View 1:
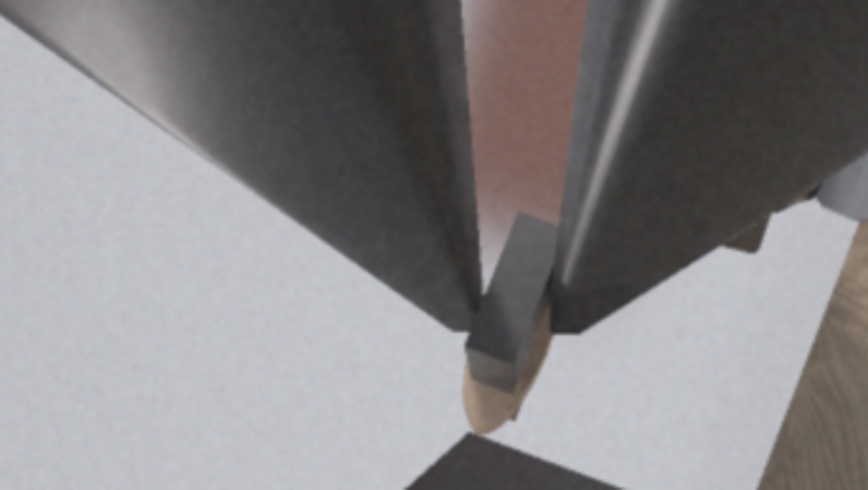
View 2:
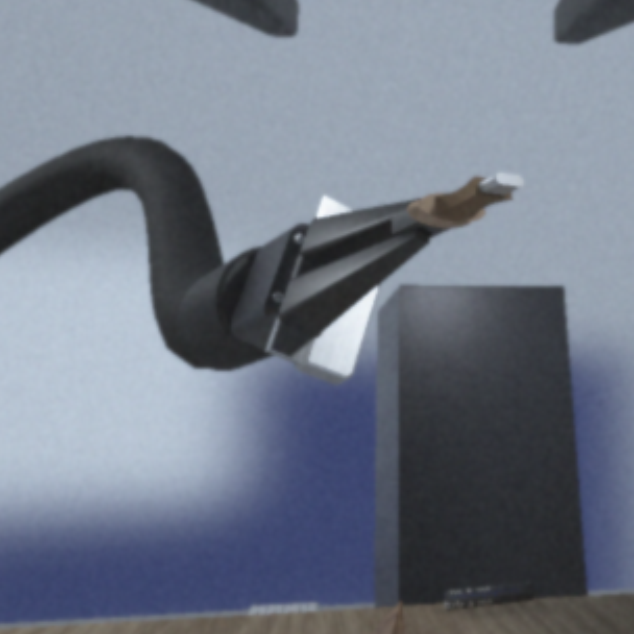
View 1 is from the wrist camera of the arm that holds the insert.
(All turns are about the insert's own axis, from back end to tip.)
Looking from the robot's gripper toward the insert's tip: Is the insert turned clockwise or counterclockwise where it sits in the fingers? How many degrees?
19.7 degrees clockwise
